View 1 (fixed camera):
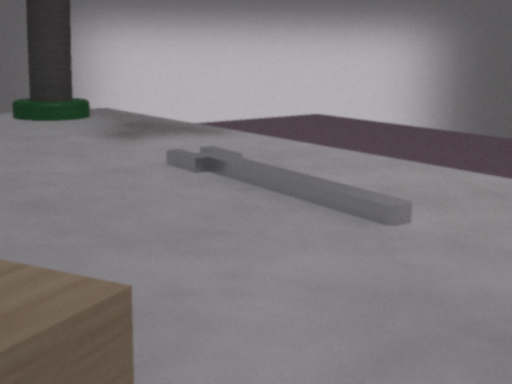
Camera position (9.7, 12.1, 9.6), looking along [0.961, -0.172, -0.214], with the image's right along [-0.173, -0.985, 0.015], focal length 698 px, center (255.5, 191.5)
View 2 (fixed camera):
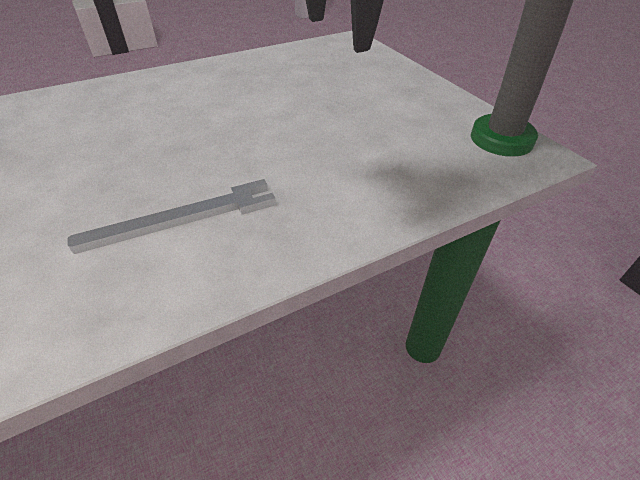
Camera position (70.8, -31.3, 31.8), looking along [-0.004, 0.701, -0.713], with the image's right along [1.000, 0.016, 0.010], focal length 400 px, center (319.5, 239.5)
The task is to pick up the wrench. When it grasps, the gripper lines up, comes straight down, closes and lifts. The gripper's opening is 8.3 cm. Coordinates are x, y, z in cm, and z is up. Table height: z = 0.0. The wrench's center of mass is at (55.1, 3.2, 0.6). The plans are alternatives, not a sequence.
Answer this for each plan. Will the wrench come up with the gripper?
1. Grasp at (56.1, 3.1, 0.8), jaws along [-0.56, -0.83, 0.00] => No
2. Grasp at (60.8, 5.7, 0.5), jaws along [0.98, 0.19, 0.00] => No
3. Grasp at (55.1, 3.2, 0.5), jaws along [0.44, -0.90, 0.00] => Yes
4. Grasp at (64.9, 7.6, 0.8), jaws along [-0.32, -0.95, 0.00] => No
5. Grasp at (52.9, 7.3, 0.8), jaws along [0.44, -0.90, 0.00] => No
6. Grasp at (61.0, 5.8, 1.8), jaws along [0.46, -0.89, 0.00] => No
